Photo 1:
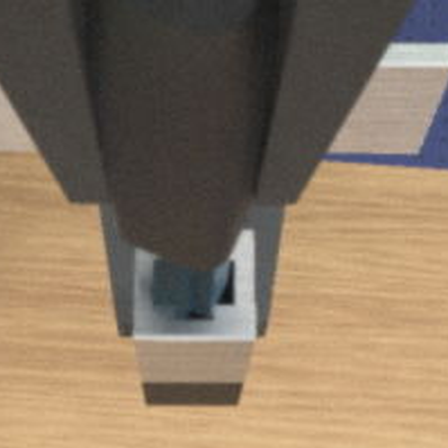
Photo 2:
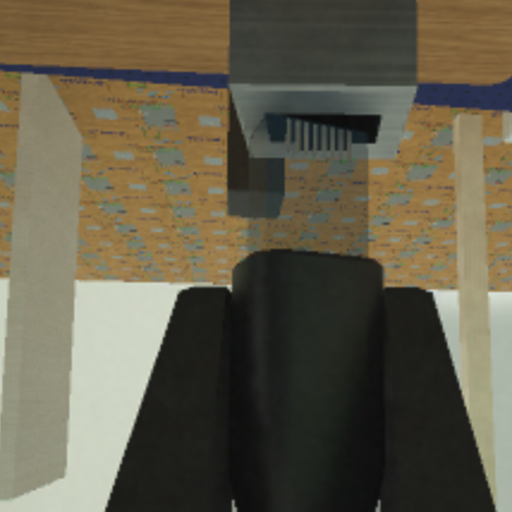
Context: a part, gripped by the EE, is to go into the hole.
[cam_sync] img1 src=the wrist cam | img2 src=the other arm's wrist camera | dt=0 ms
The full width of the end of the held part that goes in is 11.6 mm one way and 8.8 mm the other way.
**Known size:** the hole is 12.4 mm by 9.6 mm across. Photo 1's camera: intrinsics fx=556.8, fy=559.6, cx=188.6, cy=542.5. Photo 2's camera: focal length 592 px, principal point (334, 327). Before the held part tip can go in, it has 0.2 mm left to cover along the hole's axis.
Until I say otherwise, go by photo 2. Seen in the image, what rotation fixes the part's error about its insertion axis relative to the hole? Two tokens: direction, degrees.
anticlockwise 23
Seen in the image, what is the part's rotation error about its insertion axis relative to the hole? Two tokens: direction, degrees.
clockwise 23
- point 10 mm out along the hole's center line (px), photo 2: (322, 217)
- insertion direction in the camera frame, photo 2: [0.00, -0.99, 0.10]
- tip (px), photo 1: (183, 285)
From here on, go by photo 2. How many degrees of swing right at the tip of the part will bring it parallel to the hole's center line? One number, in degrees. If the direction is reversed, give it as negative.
0
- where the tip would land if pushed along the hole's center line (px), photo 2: (308, 131)
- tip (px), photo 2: (308, 132)
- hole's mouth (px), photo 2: (323, 129)
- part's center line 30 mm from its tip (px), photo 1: (182, 106)
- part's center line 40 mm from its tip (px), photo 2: (305, 498)
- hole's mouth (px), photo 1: (194, 282)
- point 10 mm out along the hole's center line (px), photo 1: (195, 238)
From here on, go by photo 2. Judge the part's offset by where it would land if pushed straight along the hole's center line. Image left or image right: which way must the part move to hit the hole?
Image right
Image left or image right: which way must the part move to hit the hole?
Image right
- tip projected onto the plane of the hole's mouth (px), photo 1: (183, 286)
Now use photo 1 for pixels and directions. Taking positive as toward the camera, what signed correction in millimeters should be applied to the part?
-0.6 mm
